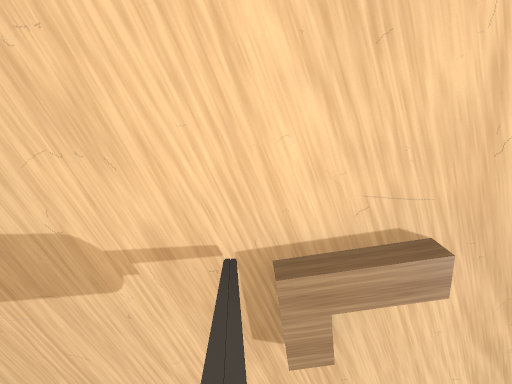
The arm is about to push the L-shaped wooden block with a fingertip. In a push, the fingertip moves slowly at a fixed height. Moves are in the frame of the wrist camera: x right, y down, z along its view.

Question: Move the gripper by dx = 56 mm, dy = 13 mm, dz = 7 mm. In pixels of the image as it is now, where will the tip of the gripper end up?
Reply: (333, 281)

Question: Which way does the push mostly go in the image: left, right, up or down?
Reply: right

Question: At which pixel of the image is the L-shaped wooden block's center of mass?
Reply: (341, 295)

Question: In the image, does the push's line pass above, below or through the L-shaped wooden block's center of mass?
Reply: Above it

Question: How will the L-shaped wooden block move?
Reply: It slides, and turns clockwise by about 10° (seen from above).

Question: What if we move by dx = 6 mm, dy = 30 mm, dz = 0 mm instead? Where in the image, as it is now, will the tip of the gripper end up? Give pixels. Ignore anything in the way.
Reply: (241, 317)

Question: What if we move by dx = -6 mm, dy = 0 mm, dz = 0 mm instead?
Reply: (219, 261)

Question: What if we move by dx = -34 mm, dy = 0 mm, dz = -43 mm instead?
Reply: (124, 292)
